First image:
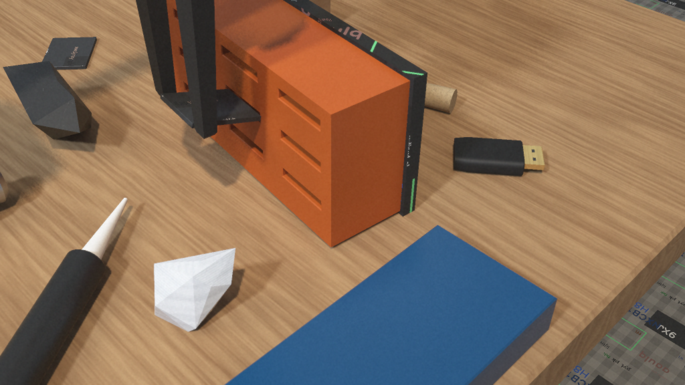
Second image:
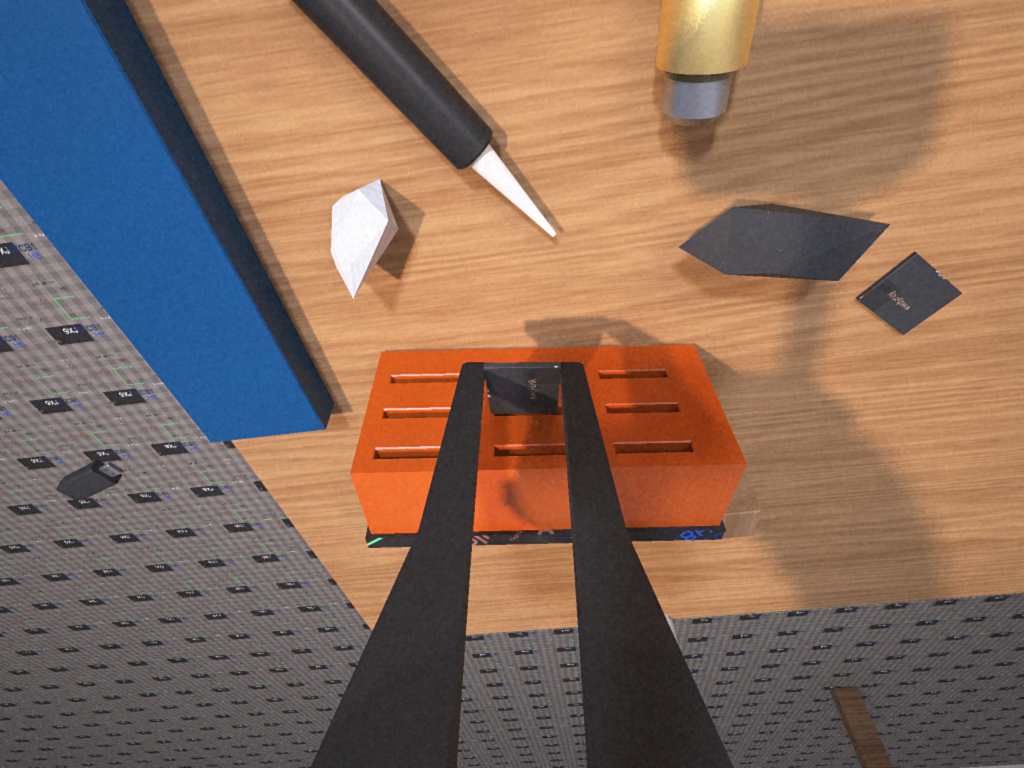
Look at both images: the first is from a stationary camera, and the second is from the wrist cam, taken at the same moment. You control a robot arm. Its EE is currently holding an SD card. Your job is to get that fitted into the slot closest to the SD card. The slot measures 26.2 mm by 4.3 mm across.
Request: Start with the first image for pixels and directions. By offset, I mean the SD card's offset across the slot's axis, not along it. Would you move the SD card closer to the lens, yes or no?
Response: No
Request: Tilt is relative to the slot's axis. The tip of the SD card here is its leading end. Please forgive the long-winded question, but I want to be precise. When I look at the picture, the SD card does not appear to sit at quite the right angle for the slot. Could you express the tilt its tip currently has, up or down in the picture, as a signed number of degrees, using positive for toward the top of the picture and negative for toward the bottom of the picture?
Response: -13°
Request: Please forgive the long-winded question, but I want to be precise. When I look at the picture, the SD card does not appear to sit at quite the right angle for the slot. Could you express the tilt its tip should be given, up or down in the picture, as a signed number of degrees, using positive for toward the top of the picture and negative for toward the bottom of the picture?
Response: +13°
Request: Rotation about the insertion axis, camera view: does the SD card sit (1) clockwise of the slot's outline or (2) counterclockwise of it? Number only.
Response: 1
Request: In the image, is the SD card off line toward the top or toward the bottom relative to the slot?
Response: Toward the bottom
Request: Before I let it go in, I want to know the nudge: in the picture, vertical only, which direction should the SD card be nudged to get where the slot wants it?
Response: Up
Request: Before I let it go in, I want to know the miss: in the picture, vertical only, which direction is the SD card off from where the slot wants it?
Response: Down
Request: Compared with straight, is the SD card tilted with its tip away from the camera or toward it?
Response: It's tilted with its tip away from the camera.
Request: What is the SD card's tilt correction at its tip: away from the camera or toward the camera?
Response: The tip needs 12° toward the camera.
